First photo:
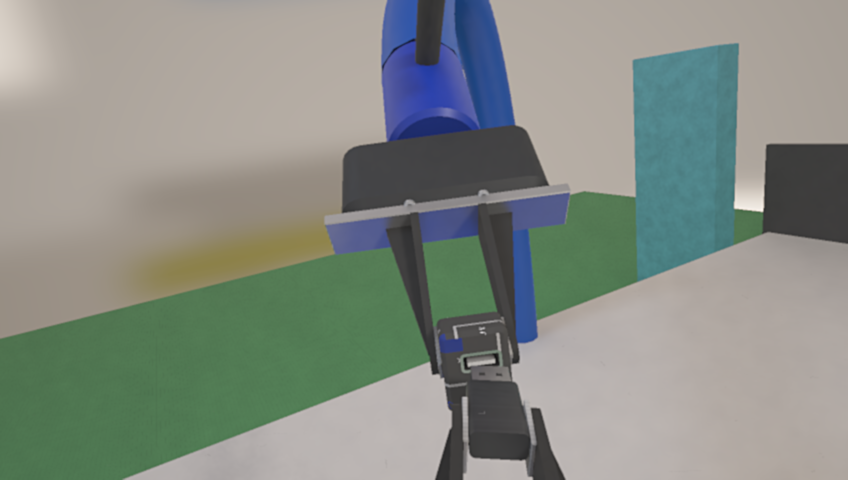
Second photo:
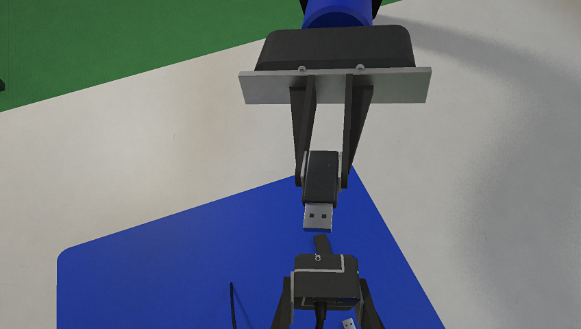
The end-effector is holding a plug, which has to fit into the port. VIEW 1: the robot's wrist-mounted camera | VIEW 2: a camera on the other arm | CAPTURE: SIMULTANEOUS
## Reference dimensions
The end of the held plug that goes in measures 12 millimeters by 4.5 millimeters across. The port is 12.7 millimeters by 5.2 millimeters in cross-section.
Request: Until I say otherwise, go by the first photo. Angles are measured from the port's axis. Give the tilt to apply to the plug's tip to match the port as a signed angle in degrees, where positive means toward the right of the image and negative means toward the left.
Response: -5°
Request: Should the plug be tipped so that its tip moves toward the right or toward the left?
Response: Its tip should move toward the left.
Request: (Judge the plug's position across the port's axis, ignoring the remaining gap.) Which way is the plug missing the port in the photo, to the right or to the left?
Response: It's missing it to the right.
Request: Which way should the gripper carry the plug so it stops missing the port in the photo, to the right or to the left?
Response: It should carry it to the left.
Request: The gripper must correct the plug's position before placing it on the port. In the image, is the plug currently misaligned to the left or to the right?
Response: To the right
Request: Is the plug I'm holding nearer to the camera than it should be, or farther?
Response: It's nearer than it should be.
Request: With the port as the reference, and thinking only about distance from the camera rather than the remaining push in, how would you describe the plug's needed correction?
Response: Further from the camera
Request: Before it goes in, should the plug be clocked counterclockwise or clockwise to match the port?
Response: counterclockwise
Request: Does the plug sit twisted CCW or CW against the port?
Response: It sits twisted 8° CW.
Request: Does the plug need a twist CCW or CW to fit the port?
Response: It needs an 8° twist CCW.
